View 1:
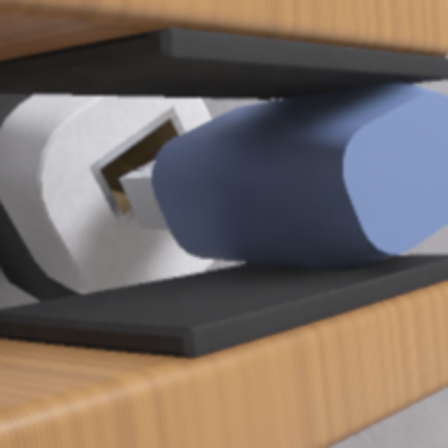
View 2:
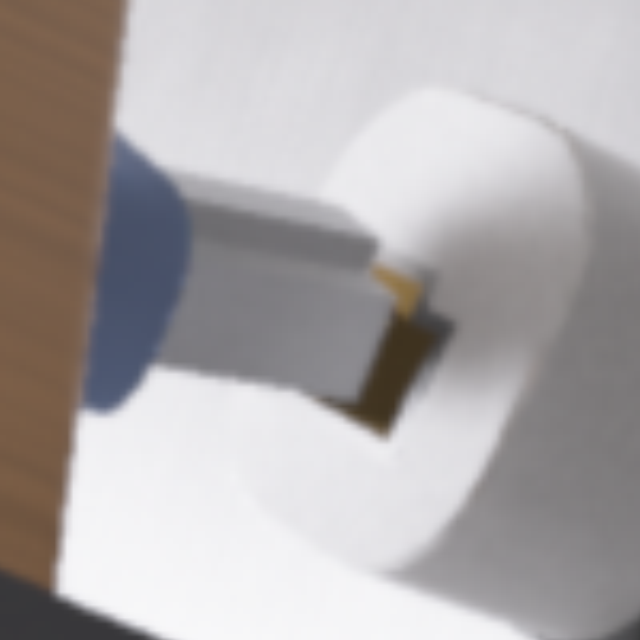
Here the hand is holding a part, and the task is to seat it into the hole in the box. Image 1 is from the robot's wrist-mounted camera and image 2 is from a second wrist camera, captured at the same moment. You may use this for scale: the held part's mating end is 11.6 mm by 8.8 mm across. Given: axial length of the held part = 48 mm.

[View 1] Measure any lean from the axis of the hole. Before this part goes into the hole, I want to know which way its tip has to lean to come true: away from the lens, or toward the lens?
Toward the lens

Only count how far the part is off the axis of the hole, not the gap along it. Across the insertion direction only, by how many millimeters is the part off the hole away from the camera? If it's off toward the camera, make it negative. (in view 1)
+1.6 mm

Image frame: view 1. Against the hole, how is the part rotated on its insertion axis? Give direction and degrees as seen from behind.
Clockwise 9°

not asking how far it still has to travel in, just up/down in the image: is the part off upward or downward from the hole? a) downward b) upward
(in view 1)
a

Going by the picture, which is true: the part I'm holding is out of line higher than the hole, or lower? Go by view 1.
lower

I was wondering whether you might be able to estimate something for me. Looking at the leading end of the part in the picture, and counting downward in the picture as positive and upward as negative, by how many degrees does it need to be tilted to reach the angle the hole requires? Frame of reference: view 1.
-8°

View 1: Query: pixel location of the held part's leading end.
(168, 183)

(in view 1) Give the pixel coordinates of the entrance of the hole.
(146, 165)

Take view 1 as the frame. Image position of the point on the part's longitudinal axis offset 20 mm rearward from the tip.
(248, 179)

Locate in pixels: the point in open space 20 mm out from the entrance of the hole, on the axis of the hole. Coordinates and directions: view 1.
(237, 189)

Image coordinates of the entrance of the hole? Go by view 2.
(358, 360)

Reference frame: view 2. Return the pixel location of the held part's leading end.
(330, 308)

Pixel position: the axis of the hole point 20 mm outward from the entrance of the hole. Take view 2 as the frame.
(84, 241)

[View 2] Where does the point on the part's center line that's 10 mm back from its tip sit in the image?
(183, 280)

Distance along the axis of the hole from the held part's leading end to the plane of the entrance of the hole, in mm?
3.3 mm

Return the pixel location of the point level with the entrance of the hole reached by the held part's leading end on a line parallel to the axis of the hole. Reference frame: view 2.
(374, 326)

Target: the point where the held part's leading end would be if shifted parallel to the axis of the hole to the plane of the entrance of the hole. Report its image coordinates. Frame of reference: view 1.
(154, 179)

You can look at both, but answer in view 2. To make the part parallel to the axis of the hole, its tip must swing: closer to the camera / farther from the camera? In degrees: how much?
1° farther
